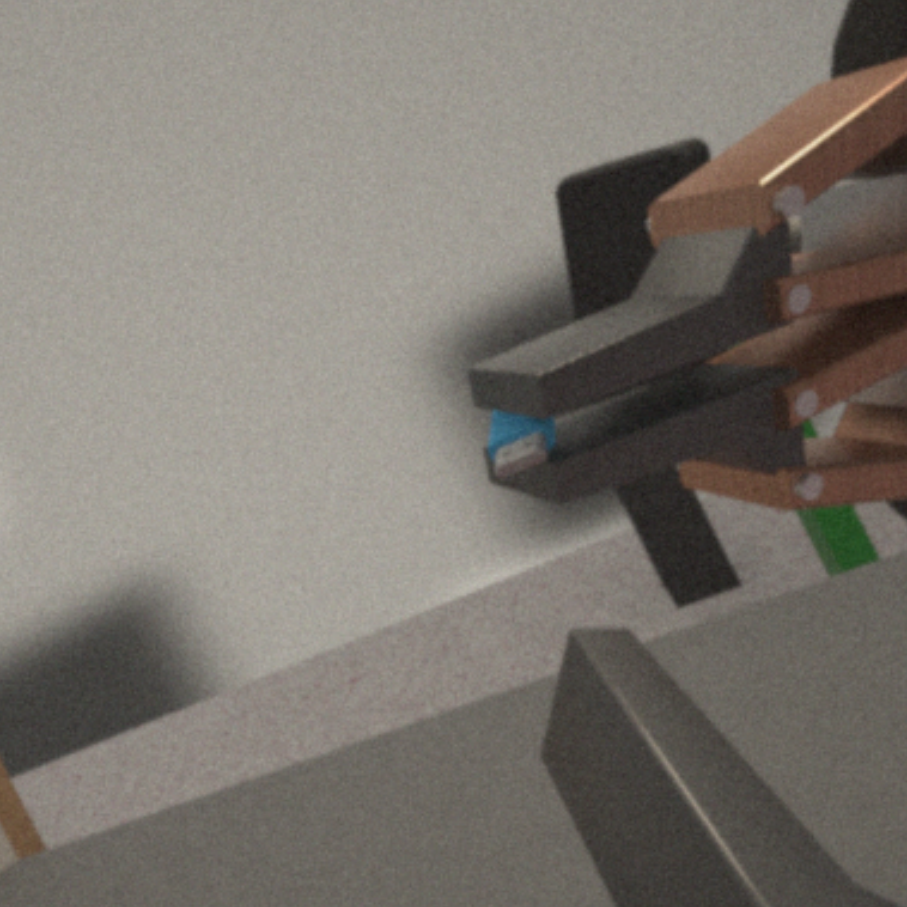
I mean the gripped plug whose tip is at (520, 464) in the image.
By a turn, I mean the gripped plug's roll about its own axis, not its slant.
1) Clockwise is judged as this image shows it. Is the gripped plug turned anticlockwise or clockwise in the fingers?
anticlockwise

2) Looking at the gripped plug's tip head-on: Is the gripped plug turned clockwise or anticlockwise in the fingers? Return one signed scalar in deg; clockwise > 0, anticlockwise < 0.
-17

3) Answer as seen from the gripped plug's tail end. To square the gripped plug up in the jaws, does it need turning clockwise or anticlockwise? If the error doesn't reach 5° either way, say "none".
anticlockwise

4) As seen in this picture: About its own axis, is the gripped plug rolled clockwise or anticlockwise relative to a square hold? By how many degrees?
anticlockwise, 17°

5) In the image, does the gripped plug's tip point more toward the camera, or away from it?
toward
